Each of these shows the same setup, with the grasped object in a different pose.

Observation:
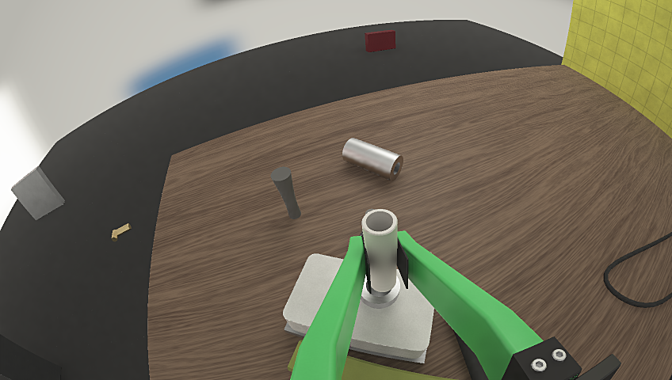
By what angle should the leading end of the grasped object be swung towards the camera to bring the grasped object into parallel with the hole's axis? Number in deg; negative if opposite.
1

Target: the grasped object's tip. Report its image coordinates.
(382, 280)

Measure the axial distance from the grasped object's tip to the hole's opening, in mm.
10.6 mm

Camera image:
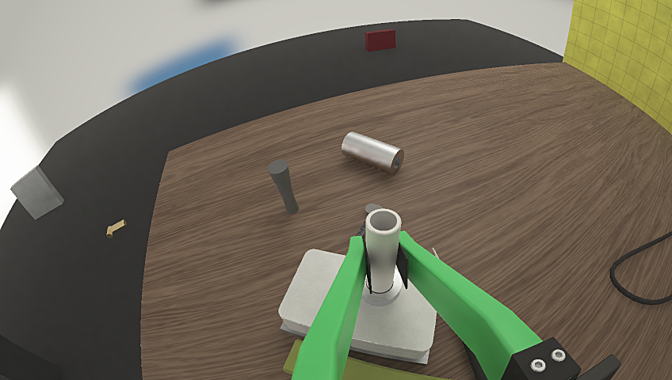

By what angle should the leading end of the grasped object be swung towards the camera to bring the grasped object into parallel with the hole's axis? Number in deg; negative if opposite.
0

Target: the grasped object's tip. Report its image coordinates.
(379, 280)

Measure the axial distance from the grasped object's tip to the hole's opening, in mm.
0.4 mm

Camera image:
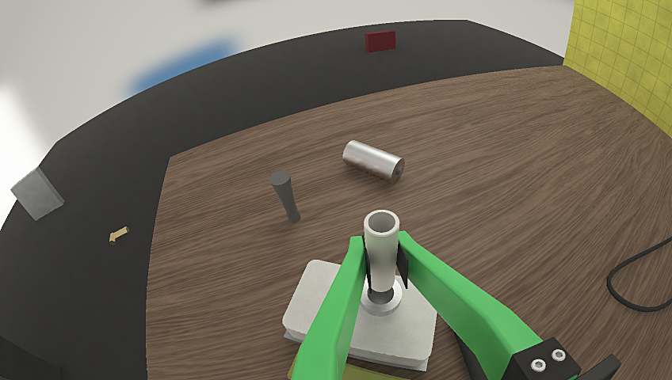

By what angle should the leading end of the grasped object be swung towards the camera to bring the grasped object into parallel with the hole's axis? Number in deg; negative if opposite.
1

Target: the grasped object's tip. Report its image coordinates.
(381, 280)

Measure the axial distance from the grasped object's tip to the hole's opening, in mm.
9.9 mm

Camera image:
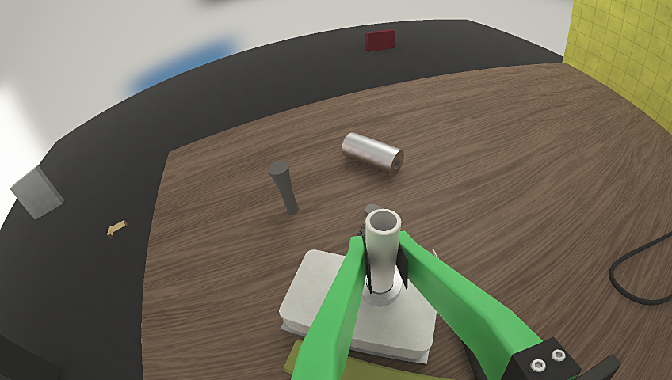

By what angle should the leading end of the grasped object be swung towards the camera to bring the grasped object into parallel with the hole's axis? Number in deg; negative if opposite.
0

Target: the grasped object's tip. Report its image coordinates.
(379, 280)

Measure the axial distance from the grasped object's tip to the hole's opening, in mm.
1.6 mm
